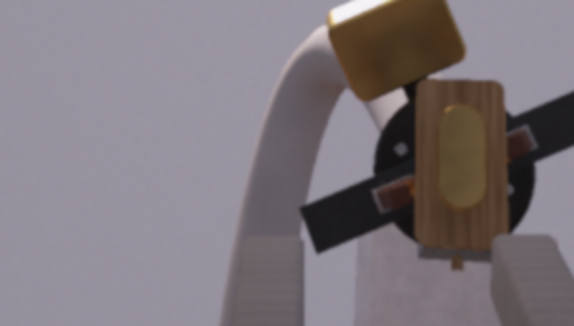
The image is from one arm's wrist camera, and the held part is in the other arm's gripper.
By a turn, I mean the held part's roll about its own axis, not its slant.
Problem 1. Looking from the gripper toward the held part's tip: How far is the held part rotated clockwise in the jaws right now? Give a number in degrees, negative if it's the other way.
-24
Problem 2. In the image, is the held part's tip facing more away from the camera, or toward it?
toward
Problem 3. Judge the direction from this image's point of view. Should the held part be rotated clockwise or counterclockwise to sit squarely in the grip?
counterclockwise
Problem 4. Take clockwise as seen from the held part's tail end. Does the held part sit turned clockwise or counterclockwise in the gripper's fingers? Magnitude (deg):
counterclockwise, 24°
